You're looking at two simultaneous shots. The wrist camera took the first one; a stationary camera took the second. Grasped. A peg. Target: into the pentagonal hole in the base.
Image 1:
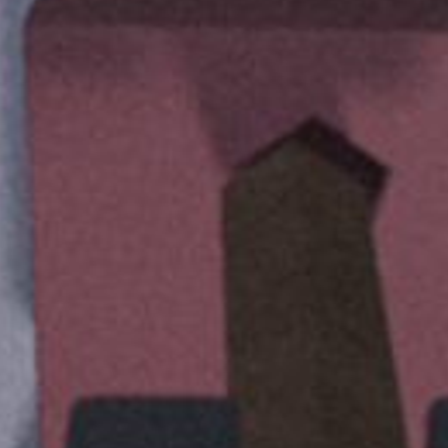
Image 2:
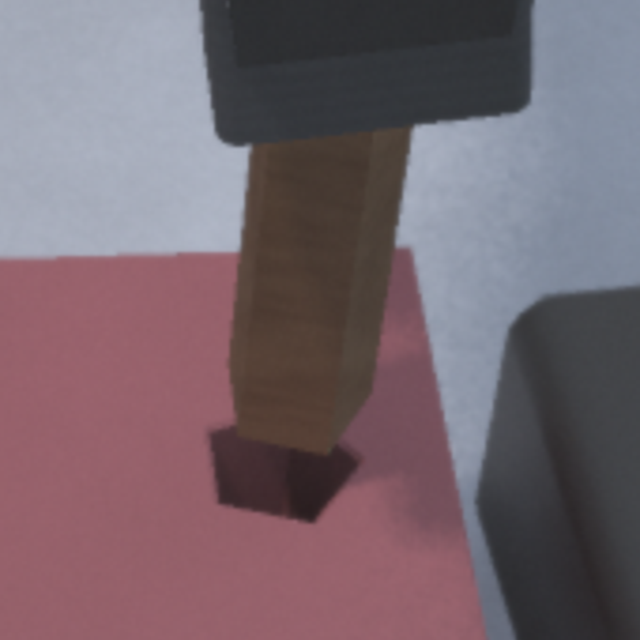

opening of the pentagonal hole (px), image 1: [314, 192]
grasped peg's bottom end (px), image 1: [292, 209]
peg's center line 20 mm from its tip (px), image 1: [306, 350]
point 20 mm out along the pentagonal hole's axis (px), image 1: [299, 321]
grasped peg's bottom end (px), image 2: [295, 396]
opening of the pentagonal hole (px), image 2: [279, 462]
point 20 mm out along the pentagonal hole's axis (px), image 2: [307, 238]
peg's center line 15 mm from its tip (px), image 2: [314, 243]
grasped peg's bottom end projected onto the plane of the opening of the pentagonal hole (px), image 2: [288, 447]
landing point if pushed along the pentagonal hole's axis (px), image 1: [296, 181]

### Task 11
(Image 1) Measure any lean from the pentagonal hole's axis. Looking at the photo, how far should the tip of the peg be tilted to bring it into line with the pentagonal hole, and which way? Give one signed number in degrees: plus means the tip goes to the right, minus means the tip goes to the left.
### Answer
5°

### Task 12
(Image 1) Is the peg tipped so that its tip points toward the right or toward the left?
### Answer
Its tip points toward the left.

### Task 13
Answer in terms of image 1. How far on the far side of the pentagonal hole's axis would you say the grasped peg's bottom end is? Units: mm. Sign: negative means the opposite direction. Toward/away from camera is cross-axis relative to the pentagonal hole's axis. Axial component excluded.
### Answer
-0.6

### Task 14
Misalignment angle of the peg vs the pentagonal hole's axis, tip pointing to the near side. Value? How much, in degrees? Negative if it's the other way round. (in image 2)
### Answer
-5

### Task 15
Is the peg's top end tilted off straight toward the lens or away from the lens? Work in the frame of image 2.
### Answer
Toward the lens, 5 degrees.
